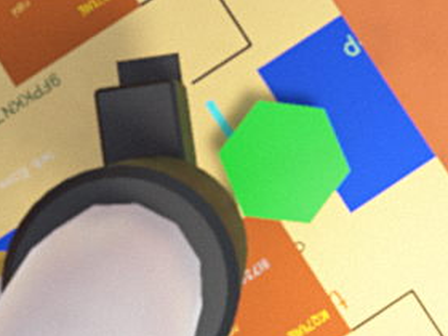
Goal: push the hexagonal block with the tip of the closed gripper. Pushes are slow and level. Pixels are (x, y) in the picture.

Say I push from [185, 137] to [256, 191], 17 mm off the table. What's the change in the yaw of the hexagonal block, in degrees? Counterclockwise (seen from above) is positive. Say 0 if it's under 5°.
33
